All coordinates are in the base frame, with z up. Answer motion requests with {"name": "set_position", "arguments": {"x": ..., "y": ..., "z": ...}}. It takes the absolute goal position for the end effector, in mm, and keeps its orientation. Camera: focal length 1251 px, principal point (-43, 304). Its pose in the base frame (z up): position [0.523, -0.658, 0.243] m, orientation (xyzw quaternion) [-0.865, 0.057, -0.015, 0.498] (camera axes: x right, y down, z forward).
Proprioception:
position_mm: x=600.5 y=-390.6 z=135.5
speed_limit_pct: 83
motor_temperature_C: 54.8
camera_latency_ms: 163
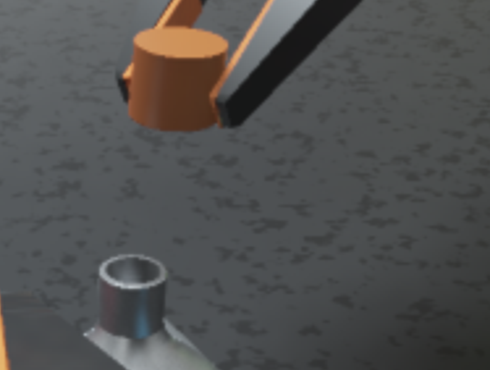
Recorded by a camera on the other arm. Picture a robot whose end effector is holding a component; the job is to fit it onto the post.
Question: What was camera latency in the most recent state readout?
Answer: 163 ms
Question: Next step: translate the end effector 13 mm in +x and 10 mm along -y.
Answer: {"name": "set_position", "arguments": {"x": 613.5, "y": -400.6, "z": 135.5}}
